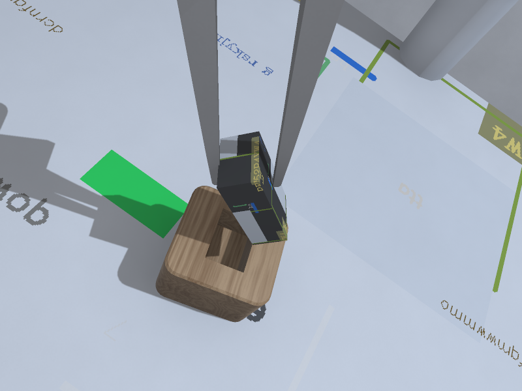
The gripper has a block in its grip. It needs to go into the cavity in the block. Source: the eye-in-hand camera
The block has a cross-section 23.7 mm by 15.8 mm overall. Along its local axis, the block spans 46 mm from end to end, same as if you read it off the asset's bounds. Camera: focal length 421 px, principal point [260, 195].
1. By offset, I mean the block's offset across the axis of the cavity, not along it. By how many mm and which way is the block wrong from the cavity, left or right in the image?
12.3 mm right

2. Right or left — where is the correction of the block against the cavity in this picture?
Left

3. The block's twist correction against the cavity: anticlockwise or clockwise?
The twist correction is clockwise.

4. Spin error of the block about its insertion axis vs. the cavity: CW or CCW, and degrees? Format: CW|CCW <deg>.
CCW 16

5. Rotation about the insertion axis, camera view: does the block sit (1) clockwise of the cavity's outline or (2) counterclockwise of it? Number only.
2

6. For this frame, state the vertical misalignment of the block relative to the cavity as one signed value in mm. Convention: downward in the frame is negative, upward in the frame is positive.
+4.4 mm

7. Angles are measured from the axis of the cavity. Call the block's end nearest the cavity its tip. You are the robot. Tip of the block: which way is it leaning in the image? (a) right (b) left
a

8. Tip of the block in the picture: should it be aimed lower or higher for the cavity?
higher
